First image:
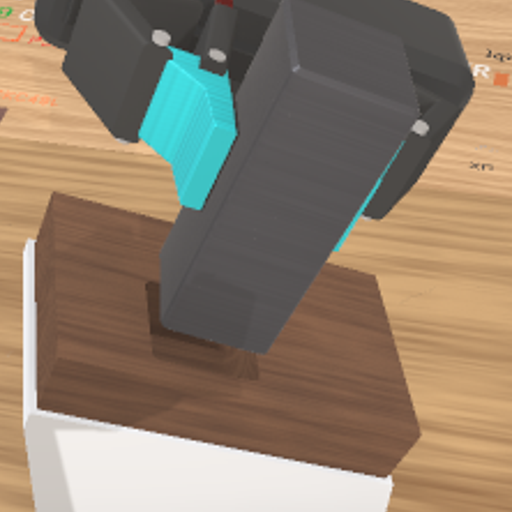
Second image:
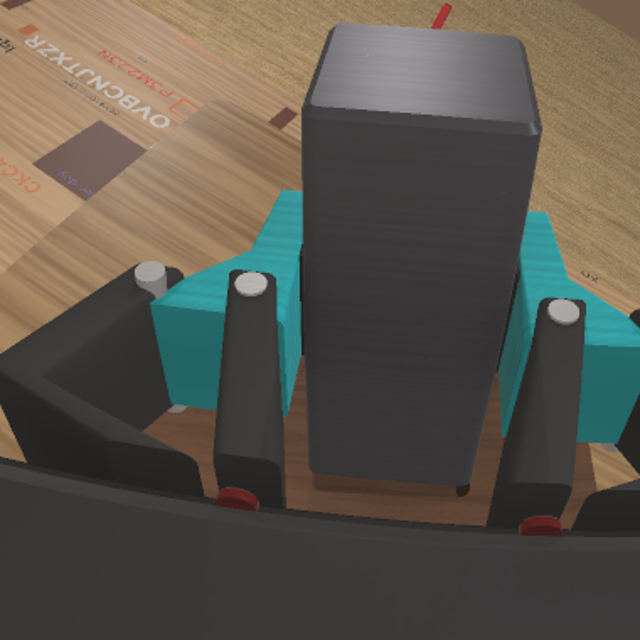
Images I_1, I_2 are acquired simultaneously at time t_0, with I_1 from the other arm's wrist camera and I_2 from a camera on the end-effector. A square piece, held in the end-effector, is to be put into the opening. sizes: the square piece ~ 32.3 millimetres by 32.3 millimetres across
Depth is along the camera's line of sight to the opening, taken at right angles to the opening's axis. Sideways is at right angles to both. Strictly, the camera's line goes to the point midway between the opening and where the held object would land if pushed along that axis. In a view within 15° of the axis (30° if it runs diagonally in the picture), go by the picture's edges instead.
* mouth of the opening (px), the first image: (202, 330)
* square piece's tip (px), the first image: (211, 304)
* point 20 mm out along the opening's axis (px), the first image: (230, 277)
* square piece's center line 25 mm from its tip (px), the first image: (248, 237)
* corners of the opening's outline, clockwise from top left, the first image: (144, 279), (246, 304), (260, 382), (152, 358)
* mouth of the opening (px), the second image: (392, 432)
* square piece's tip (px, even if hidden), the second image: (394, 421)
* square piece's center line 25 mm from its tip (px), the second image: (402, 338)
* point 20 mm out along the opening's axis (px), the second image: (398, 373)
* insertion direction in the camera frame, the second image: [-0.05, 0.82, 0.57]
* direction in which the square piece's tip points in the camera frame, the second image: [-0.04, 0.84, 0.54]
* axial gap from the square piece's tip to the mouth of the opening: 0.76 cm
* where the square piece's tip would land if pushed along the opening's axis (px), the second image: (392, 442)
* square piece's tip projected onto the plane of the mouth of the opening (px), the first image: (201, 323)

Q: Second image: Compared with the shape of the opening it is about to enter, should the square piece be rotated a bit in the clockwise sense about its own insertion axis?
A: No

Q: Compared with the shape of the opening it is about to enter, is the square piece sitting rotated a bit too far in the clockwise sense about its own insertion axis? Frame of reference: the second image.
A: Yes

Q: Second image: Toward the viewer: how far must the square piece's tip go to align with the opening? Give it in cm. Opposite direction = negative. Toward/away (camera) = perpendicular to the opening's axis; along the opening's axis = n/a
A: -0.28

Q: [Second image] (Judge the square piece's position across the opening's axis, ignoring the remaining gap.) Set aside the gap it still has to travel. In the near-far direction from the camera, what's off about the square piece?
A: It's too near the camera.

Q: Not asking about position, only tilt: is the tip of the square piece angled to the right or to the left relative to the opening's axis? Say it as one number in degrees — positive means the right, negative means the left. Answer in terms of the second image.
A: 0

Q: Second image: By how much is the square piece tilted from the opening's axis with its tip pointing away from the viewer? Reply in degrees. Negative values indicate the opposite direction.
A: -2

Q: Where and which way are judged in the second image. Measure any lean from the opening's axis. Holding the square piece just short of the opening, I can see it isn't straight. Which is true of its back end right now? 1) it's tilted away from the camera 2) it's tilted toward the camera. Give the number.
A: 1

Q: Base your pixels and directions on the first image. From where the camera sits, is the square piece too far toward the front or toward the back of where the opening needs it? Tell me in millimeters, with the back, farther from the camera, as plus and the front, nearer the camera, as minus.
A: +2.5 mm
